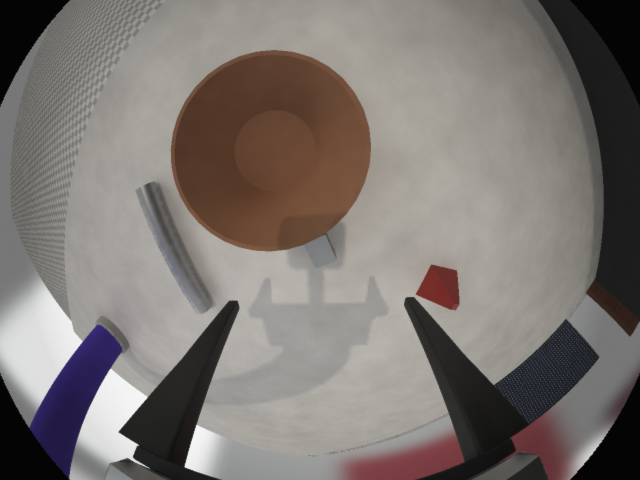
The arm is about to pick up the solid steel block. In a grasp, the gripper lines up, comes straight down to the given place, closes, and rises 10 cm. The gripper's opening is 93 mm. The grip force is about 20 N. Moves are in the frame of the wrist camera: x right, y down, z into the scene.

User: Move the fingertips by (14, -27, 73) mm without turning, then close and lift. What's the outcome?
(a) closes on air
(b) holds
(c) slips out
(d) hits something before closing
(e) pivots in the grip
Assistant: b
